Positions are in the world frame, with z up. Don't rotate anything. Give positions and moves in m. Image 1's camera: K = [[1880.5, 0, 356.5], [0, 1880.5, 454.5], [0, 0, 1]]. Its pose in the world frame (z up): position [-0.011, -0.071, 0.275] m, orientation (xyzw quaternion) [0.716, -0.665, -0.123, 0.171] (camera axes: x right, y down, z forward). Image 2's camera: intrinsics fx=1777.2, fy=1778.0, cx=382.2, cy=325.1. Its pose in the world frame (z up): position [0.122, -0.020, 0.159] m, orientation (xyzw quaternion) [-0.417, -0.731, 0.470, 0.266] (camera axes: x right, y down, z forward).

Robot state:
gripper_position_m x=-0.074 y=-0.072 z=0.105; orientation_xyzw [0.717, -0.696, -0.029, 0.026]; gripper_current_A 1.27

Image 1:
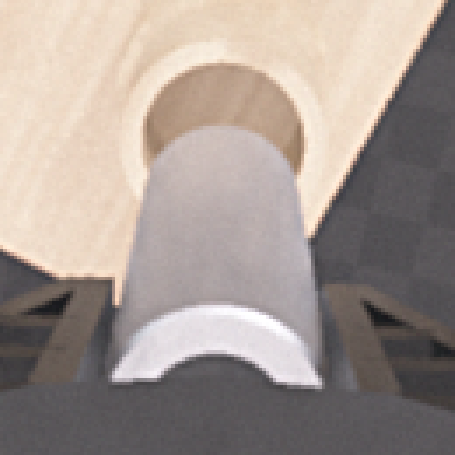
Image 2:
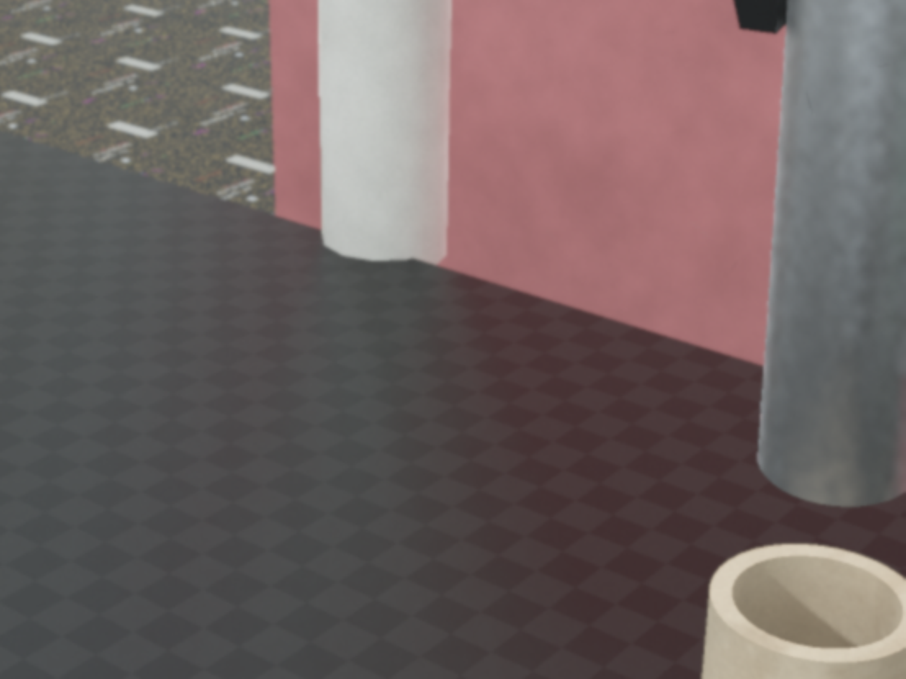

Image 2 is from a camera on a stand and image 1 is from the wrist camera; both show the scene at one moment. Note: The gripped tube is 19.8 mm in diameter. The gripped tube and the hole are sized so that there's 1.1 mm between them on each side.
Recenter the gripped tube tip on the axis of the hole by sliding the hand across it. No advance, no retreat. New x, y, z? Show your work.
Now at x=-0.074 y=-0.072 z=0.105
Move by x=0.003 y=0.000 z=0.000
x: -0.074 + 0.003 = -0.071
y: -0.072 + 0.000 = -0.072
z: 0.105 + 0.000 = 0.105
=> x=-0.071 y=-0.072 z=0.105
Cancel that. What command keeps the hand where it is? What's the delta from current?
x=0.000 y=0.000 z=0.000
